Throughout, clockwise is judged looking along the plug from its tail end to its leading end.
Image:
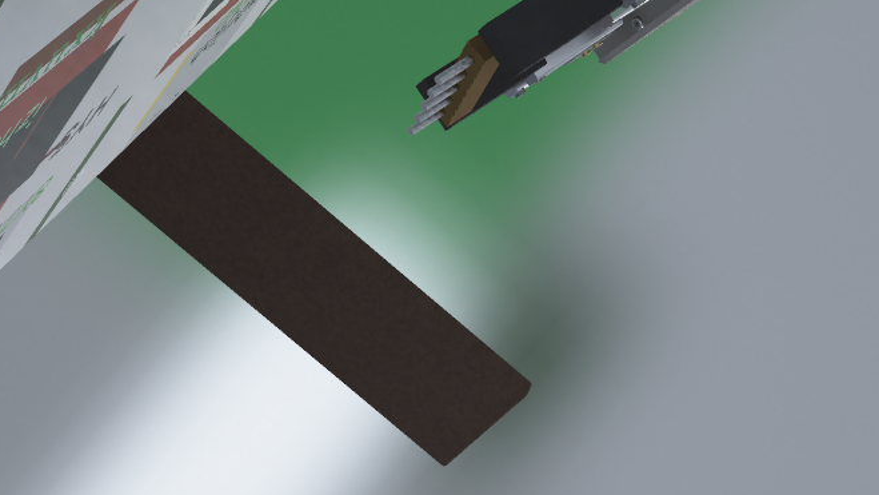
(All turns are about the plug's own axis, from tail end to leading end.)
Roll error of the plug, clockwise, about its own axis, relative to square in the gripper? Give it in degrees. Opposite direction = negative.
13
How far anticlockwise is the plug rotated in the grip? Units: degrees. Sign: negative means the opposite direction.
-13
